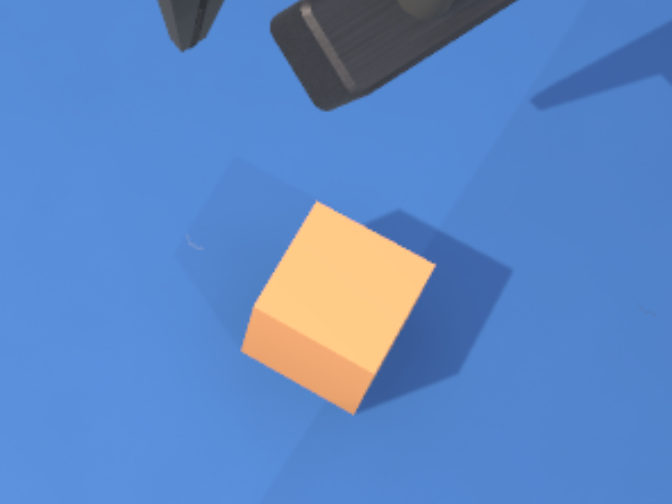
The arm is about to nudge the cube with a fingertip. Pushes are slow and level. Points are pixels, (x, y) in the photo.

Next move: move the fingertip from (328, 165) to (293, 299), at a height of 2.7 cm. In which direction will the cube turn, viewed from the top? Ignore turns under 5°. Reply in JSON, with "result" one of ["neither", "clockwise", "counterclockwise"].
{"result": "counterclockwise"}
